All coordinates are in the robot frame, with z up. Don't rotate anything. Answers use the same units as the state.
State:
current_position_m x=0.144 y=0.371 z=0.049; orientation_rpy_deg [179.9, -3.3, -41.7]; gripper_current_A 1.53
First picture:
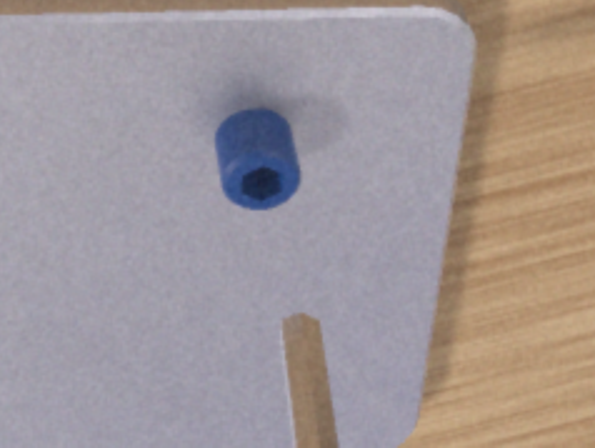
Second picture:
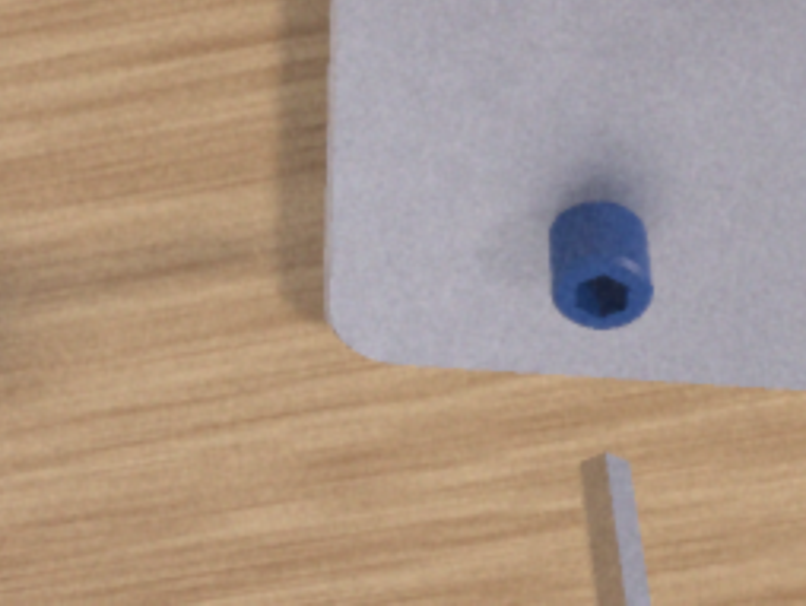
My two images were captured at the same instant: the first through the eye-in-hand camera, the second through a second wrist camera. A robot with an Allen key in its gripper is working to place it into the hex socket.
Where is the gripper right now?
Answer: x=0.144 y=0.371 z=0.049
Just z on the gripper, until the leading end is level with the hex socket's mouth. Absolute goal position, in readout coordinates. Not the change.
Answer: x=0.144 y=0.371 z=0.035
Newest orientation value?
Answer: [179.9, -3.3, -41.7]
